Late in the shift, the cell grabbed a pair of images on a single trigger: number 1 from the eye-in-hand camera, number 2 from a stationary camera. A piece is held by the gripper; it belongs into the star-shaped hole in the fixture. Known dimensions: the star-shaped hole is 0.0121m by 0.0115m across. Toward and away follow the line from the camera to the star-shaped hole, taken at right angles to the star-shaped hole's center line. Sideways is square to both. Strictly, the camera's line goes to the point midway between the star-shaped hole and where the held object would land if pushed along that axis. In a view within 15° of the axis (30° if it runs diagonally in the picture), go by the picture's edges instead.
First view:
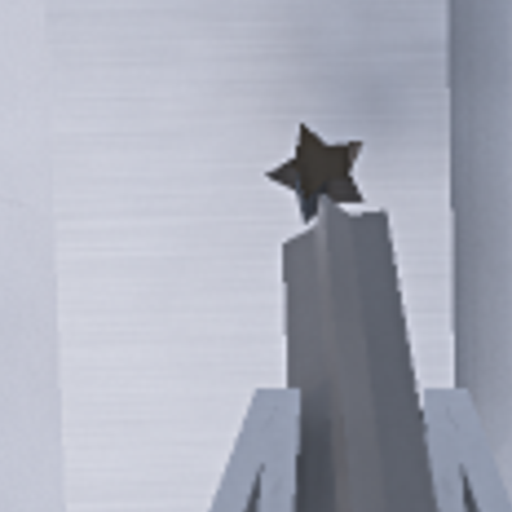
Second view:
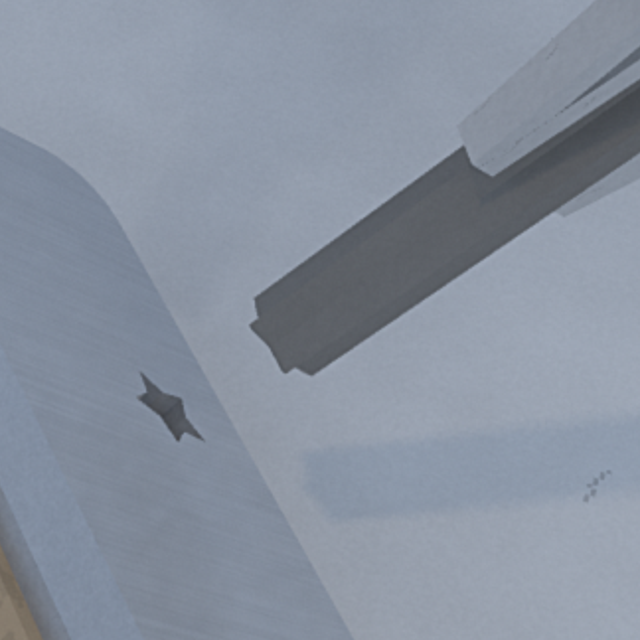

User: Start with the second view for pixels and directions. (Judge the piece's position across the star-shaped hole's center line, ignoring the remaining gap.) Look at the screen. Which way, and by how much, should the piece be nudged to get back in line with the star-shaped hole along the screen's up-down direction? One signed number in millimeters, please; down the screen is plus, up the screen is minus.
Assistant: -2.6 mm
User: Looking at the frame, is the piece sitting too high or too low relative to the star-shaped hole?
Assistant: Too low
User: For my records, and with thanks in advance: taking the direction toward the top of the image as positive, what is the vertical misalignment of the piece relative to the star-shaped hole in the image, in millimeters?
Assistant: -2.6 mm
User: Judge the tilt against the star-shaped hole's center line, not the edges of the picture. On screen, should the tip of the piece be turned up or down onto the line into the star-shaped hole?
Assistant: down
